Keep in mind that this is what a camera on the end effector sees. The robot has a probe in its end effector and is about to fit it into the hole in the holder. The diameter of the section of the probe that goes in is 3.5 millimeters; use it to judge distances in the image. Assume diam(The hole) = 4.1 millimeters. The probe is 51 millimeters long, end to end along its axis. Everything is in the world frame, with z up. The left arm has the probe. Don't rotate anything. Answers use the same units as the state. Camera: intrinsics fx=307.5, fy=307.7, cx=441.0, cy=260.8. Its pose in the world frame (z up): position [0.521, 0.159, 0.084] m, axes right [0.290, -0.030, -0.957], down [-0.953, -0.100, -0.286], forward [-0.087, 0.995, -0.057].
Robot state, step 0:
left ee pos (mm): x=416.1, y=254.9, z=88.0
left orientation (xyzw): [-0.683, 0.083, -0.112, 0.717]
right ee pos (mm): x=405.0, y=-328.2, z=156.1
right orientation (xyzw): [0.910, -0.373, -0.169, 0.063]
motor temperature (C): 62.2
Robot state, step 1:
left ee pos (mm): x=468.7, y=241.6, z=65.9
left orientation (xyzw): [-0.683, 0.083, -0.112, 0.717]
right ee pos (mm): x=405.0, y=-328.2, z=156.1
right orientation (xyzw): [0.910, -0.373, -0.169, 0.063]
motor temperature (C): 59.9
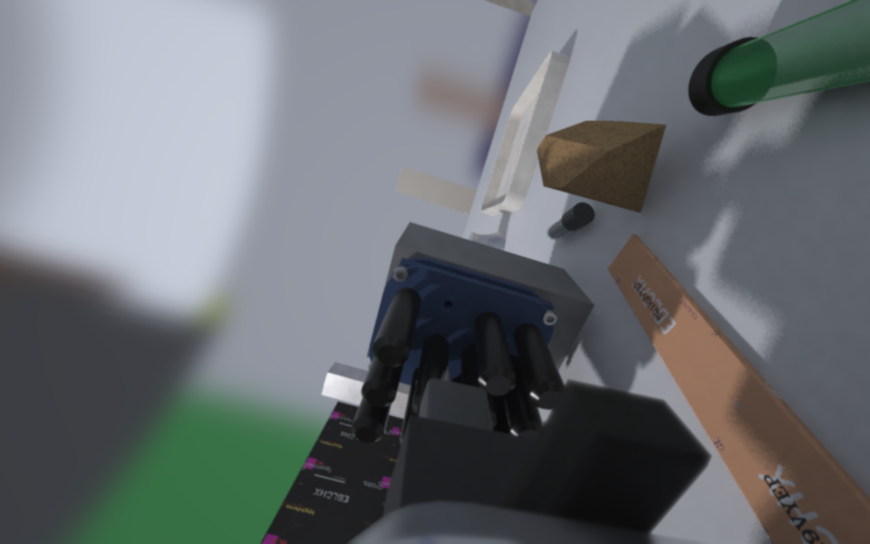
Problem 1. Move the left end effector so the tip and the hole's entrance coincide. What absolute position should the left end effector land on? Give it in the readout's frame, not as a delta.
x=483.5, y=269.9, z=68.8
